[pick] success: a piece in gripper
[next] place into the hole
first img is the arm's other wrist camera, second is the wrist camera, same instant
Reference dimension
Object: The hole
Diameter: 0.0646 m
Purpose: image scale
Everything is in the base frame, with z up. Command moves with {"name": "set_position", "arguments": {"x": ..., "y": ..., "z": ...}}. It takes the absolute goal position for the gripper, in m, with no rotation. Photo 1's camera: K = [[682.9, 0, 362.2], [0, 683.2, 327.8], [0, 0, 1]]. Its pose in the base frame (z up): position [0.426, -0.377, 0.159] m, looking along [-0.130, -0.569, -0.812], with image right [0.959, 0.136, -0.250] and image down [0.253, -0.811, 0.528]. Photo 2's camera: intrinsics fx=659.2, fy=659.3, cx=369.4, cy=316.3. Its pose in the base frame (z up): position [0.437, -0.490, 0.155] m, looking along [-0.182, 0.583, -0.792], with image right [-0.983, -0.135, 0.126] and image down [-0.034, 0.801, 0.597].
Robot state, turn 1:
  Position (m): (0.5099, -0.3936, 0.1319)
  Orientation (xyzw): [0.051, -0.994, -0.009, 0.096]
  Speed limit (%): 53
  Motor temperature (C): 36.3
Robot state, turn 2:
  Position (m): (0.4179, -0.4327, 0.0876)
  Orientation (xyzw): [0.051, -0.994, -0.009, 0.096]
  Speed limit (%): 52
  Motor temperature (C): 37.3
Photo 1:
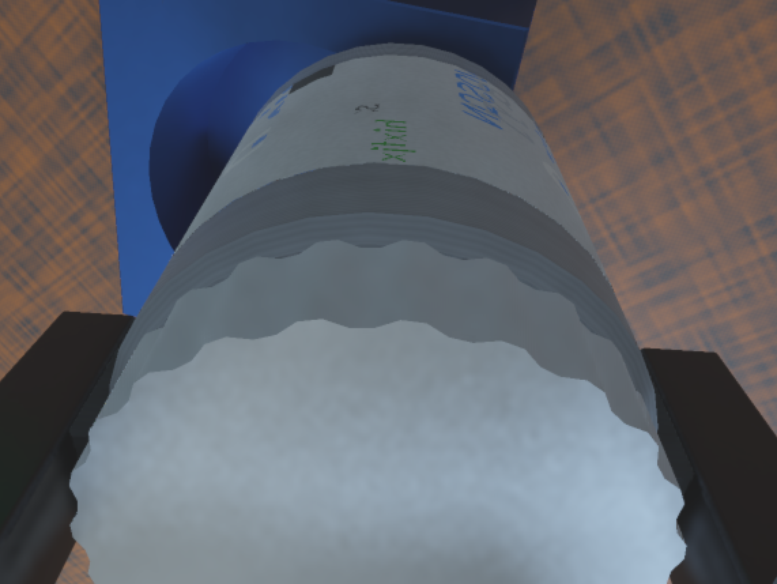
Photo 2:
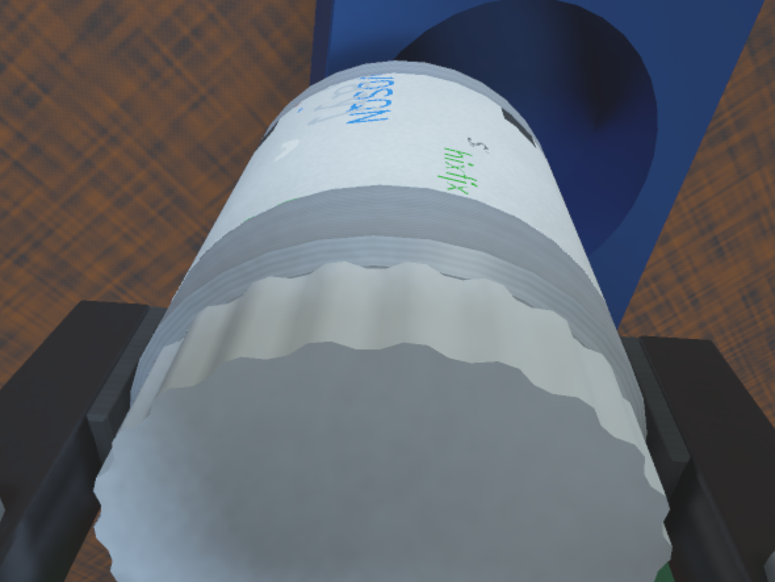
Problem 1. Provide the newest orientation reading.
[0.051, -0.994, -0.009, 0.096]

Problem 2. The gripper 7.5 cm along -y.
{"name": "set_position", "arguments": {"x": 0.4179, "y": -0.5077, "z": 0.0876}}

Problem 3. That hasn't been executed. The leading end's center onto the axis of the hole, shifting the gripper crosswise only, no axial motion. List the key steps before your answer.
Now at (0.4179, -0.4327, 0.0876)
Move by (-0.0216, -0.0082, 0.0000)
x: 0.4179 - 0.0216 = 0.3963
y: -0.4327 - 0.0082 = -0.4409
z: 0.0876 + 0.0000 = 0.0876
So: {"name": "set_position", "arguments": {"x": 0.3963, "y": -0.4409, "z": 0.0876}}

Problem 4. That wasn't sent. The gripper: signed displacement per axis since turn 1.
(-0.0920, -0.0391, -0.0443)

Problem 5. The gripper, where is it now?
(0.4179, -0.4327, 0.0876)
